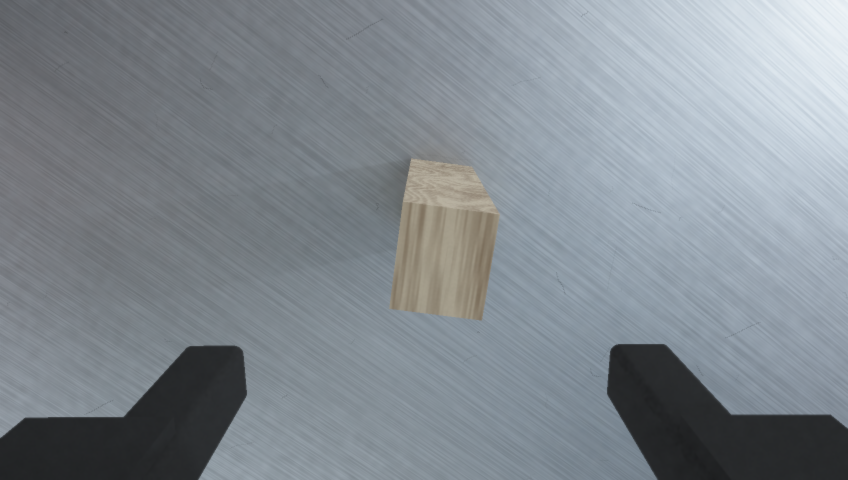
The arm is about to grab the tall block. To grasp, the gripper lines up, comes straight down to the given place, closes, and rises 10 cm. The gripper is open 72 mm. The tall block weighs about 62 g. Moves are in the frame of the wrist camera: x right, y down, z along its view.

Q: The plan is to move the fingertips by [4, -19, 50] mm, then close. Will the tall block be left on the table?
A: Yes.

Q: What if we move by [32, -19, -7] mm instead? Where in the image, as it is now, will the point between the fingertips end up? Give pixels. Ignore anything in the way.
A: [598, 277]

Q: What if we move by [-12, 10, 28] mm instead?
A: [375, 385]
